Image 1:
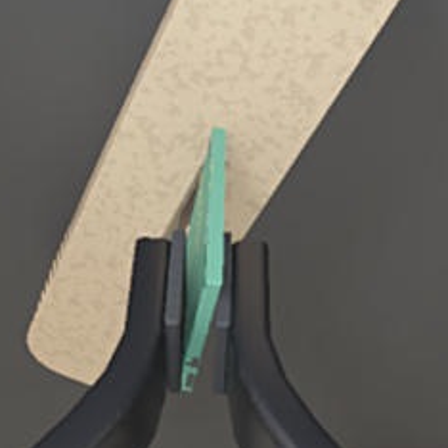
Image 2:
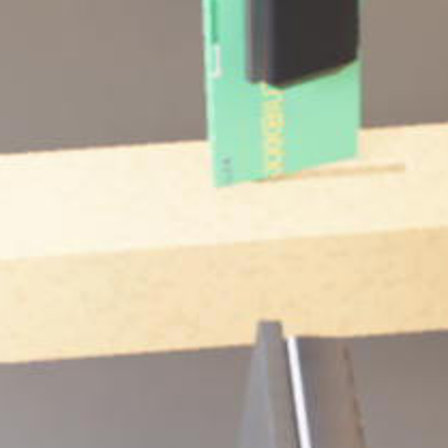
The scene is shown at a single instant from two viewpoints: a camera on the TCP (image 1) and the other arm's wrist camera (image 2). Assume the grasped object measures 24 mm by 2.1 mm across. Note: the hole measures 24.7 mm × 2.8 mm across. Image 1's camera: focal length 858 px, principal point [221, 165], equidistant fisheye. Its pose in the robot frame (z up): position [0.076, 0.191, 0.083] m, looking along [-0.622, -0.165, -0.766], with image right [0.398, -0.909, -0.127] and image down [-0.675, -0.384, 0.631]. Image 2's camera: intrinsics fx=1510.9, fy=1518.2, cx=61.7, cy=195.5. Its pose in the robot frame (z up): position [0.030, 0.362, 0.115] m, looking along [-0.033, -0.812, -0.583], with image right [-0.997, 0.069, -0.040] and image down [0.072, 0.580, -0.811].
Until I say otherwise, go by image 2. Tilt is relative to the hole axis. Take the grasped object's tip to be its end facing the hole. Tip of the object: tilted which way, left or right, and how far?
3° to the right

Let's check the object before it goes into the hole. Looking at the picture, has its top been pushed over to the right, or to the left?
Left

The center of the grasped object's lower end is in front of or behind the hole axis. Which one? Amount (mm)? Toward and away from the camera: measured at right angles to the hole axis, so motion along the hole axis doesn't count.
in front, 1.5 mm

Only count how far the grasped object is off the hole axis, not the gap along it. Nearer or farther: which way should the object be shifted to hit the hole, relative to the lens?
Farther

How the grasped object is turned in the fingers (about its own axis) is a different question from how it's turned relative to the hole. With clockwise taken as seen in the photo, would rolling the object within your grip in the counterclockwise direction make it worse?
No

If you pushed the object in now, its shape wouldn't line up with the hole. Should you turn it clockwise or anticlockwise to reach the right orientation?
Turn it clockwise.

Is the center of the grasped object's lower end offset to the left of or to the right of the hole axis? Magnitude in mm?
left, 6.9 mm

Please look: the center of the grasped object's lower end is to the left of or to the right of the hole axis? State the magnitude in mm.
left, 6.9 mm

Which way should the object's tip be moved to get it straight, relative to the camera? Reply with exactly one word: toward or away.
away

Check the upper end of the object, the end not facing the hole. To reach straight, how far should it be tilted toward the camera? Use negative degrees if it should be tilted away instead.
5°

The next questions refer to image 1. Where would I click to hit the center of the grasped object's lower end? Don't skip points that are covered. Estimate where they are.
[205, 184]

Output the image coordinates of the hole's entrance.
[188, 211]

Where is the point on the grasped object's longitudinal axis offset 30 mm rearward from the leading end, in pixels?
[198, 329]

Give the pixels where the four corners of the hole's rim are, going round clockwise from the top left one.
[209, 157], [225, 164], [170, 258], [155, 253]

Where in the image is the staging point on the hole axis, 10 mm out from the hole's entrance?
[179, 253]

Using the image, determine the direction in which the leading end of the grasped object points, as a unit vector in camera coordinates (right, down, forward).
[0.02, -0.64, 0.77]

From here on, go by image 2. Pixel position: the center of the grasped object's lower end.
[284, 171]

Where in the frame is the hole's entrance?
[329, 170]

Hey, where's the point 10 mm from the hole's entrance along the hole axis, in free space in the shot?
[333, 116]

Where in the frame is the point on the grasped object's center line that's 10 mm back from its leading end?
[284, 114]

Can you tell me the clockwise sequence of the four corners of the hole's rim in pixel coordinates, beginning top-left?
[250, 170], [405, 159], [409, 169], [253, 181]

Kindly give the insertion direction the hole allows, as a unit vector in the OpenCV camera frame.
[0.04, 0.81, 0.58]

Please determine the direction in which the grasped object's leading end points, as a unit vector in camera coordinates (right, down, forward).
[0.08, 0.86, 0.50]

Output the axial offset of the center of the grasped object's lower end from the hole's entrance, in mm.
0.3 mm

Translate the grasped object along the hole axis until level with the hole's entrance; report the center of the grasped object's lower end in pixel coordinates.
[284, 173]

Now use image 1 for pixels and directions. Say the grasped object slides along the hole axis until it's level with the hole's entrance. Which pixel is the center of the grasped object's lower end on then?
[205, 183]
